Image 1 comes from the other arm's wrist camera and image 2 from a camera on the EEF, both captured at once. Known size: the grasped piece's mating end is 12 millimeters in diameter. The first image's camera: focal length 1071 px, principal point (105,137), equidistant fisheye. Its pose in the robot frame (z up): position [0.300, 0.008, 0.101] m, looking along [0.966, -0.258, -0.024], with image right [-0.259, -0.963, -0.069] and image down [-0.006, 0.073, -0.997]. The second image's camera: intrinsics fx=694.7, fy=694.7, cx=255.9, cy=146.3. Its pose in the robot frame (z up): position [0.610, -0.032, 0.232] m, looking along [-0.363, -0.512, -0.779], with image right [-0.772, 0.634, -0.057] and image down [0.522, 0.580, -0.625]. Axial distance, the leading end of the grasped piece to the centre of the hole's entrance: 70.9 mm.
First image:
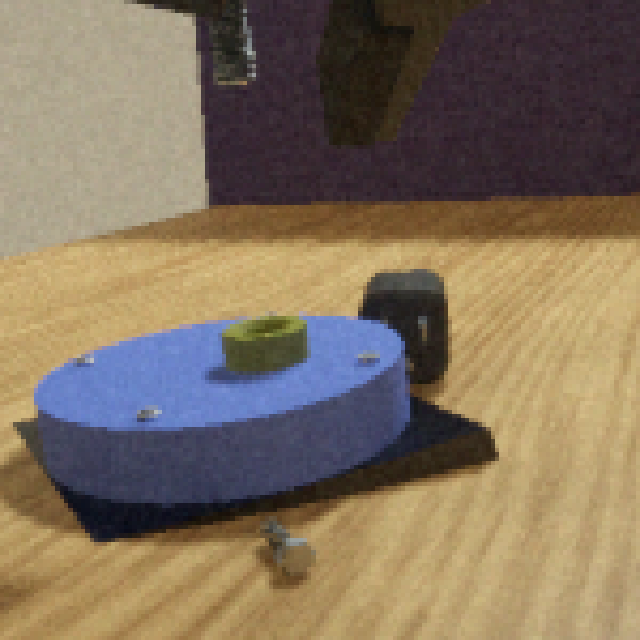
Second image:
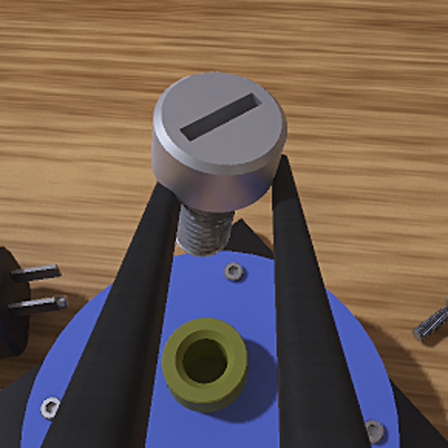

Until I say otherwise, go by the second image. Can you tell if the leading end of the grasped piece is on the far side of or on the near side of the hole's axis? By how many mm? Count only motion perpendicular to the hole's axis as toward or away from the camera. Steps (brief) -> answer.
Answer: The second image: tip at (201,233), hole at (204,358)
The first image: tip at (236,80), hole at (263,326)
Let g be the gap along the axis, d the offset away from the second image's camera, and s the offset to the right in the second image
s ≈ 4.1 mm
In the second image it looks 24.8 mm out along the axis: 0.31 g + 0.95 d - 0.03 s = 24.8
In the first image it looks 67.7 mm out along the axis: 0.97 g - 0.03 d - 0.24 s = 67.7
Solving: g = 70.9 mm, d = 3.1 mm
=> 3.1 mm to the far side
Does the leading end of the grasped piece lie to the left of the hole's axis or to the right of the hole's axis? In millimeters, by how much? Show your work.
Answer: Tip at (201,233), hole at (204,358)
Gap along the axis ≈ 70.9 mm
Pushed straight in, it lands at (217,346)
Its miss has a component of 14.0 px right
Scale that way ≈ 3.45 px/mm
Offset = 14.0 / 3.45 = 4.1 mm
=> 4.1 mm right
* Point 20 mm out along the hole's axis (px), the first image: (253,259)
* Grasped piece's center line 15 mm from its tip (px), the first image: (228,27)
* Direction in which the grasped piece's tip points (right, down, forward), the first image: [0.16, 0.96, 0.21]
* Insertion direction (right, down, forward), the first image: [0.15, 0.99, 0.05]
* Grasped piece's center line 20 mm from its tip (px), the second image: (211,177)
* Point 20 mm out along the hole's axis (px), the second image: (200,334)
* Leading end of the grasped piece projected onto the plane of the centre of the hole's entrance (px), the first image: (271,329)
